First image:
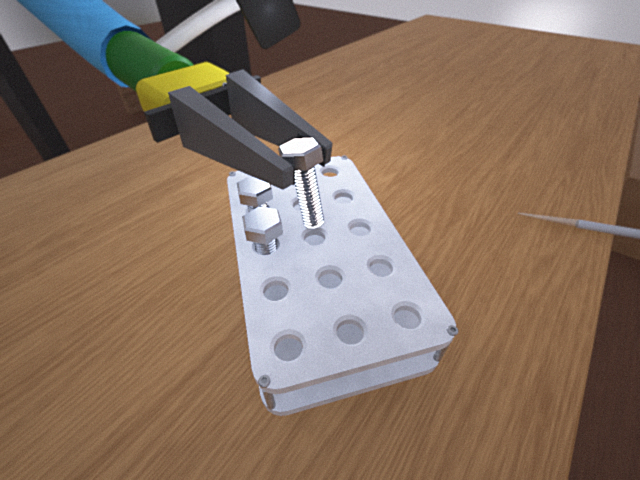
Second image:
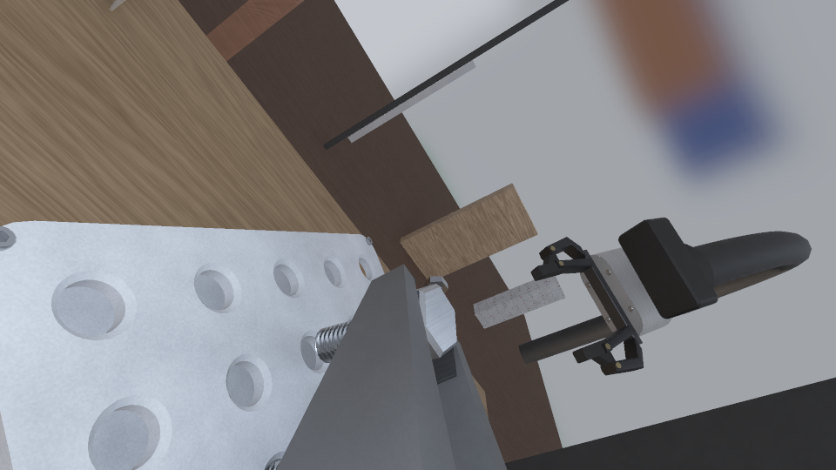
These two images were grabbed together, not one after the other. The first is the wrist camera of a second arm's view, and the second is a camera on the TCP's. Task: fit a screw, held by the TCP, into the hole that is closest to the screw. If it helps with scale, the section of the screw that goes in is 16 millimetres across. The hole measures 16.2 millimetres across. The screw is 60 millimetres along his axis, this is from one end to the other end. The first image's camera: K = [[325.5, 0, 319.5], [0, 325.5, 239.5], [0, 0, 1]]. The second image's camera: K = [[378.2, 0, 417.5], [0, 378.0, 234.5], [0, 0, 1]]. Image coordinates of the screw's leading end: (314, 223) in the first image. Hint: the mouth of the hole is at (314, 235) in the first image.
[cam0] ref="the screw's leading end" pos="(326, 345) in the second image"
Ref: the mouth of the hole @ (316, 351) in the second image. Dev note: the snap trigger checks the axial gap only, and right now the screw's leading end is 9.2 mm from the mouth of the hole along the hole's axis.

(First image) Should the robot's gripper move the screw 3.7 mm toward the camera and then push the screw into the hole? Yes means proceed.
No. Tilt the screw's tail end 9 degrees right and 8 degrees toward the camera, pivoting on its leading end. Then make that move, and push it straight in.
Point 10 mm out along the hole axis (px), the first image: (314, 225)
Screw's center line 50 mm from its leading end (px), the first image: (301, 159)
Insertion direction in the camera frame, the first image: [0.00, 0.71, 0.70]
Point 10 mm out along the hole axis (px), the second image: (333, 344)
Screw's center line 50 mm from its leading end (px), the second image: (420, 323)
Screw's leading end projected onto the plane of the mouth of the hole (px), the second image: (310, 352)
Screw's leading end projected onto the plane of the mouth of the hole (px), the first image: (314, 232)
